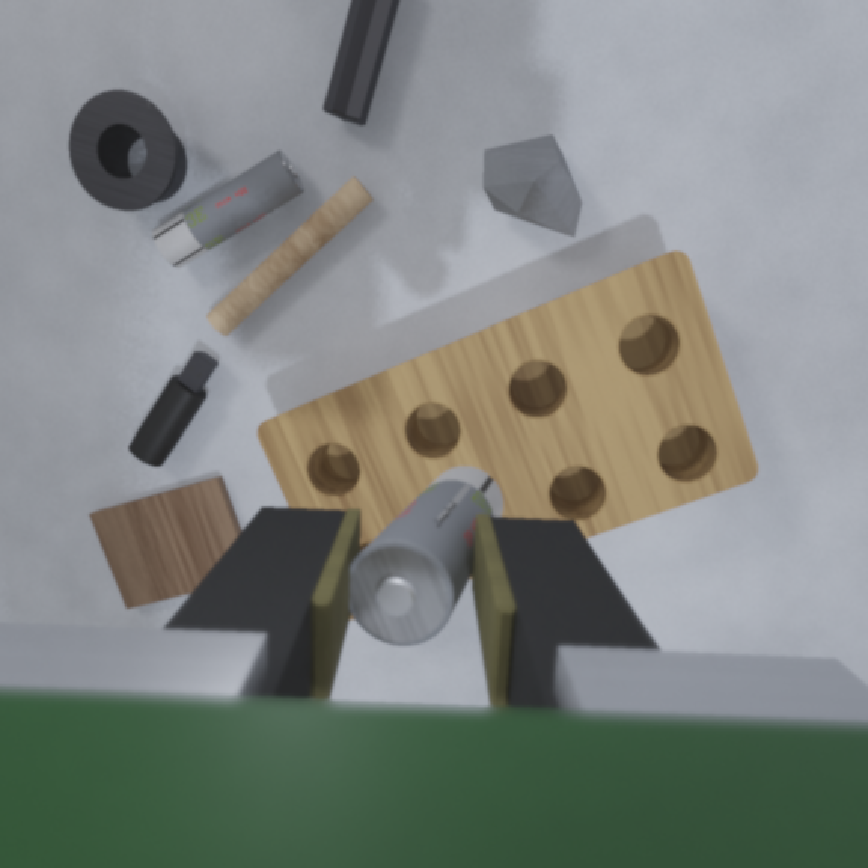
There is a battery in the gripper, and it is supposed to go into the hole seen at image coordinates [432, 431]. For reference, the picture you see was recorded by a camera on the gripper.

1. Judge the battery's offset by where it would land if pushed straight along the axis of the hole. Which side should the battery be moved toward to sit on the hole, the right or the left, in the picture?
left

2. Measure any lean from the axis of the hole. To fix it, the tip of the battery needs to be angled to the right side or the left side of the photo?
It needs to be angled to the left side.

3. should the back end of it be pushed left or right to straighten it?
right

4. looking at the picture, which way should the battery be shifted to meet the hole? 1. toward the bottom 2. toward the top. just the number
1
